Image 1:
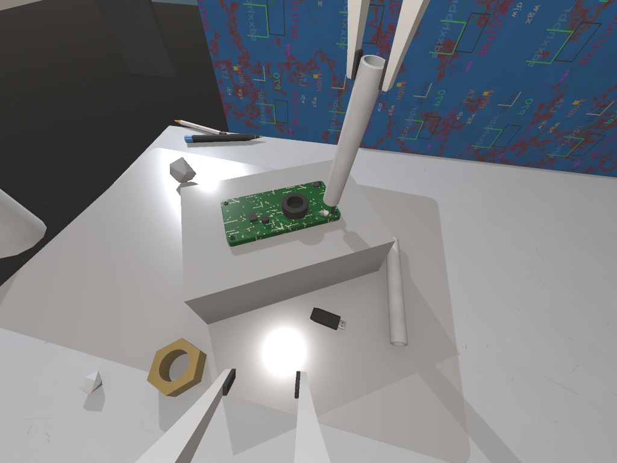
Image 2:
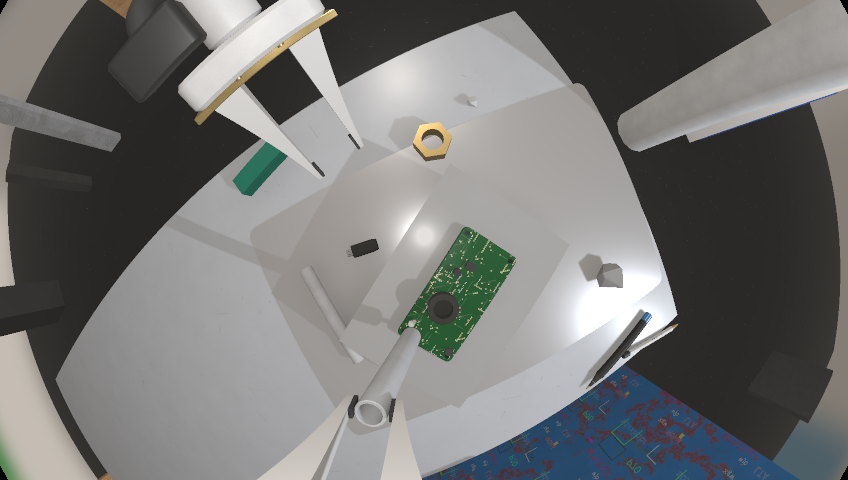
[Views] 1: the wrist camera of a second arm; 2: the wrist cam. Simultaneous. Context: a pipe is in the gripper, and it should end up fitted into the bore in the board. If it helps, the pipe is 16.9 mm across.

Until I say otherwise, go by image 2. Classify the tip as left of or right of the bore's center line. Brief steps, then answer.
Tip at (411, 336), bore at (443, 309)
Gap along the axis ≈ 2.9 mm
Pushed straight in, it lands at (411, 335)
Its miss has a component of 32.7 px left
Scale that way ≈ 1.13 px/mm
Offset = 32.7 / 1.13 = 28.9 mm
So: left
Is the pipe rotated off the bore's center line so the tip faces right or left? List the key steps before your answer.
Tip at (411, 336)
50 mm back along its center line: (400, 357)
If it were straight, that would be at (408, 358)
The difference has a component of 8.3 px left
At about 1.38 px/mm, that's 8.3 / 1.38 = 6.0 mm
Its rear end leans asin(6.0 / 50) = 7° that way, so its tip points right
So: right
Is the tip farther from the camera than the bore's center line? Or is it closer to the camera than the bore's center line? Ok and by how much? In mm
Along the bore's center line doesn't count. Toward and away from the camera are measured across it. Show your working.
Image 2: tip at (411, 336), bore at (443, 309)
Image 1: tip at (331, 200), bore at (295, 202)
Let g be the gap along the axis, d the offset away from image 2's camera, and s the offset to the right in image 2
s ≈ -28.9 mm
In image 2 it looks 16.5 mm out along the axis: 0.25 g + 0.94 d + 0.21 s = 16.5
In image 1 it looks 1.7 mm out along the axis: 0.7 g + 0.56 d + 0.46 s = 1.7
Solving: g = 2.8 mm, d = 23.3 mm
So: farther, 23.3 mm
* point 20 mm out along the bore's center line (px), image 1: (294, 187)
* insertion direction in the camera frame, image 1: [-0.04, 0.61, 0.79]
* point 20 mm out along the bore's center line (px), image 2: (444, 315)
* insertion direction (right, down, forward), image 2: [0.00, -0.01, 1.00]
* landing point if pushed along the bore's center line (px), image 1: (330, 202)
